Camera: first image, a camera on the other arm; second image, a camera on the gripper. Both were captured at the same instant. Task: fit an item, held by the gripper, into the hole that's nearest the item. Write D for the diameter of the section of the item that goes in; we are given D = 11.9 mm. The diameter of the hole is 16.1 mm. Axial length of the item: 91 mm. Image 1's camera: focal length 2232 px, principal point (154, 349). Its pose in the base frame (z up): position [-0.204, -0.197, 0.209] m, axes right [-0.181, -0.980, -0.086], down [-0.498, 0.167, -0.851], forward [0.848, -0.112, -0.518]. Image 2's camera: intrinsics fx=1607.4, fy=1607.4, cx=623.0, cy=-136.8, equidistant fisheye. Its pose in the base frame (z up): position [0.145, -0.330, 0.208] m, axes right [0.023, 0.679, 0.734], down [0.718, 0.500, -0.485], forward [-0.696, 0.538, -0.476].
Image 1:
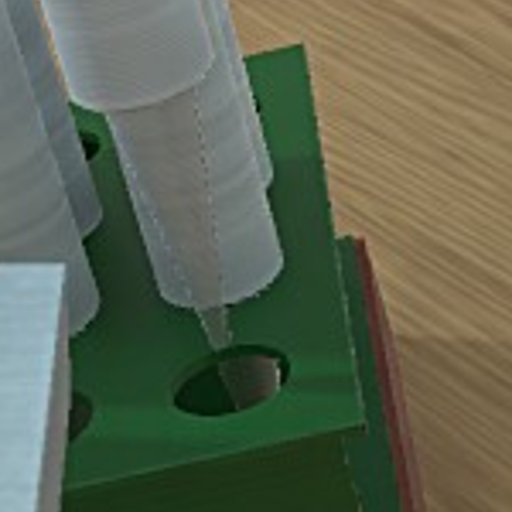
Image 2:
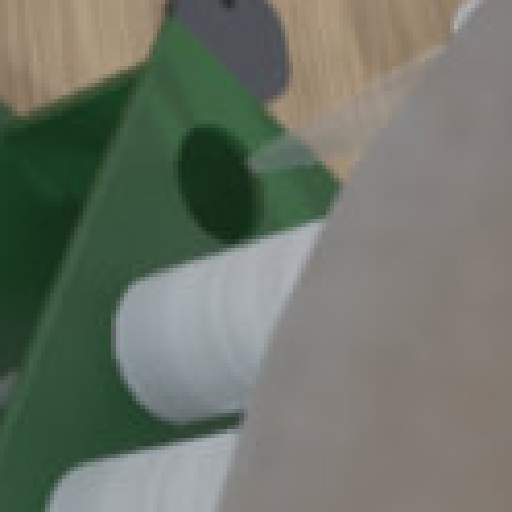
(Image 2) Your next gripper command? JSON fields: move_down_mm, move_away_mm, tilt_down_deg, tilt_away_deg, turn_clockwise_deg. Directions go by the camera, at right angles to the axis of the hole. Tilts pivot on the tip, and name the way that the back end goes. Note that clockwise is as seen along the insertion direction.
{"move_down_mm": 0.9, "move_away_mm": -0.5, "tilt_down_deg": 0, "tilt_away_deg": 0, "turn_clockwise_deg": 0}
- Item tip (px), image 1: (221, 344)
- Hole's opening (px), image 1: (229, 379)
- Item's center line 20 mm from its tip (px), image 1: (181, 209)
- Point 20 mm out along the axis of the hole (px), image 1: (190, 248)
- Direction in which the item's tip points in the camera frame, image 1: [0.26, 0.82, 0.50]
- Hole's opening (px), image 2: (221, 183)
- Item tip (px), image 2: (254, 163)
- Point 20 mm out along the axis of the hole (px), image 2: (338, 140)
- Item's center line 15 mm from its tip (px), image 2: (343, 130)
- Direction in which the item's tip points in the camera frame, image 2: [-0.84, 0.37, 0.40]
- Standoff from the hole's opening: 0.0060 m
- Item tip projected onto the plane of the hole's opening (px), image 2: (221, 176)
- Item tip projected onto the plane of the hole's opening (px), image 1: (233, 382)
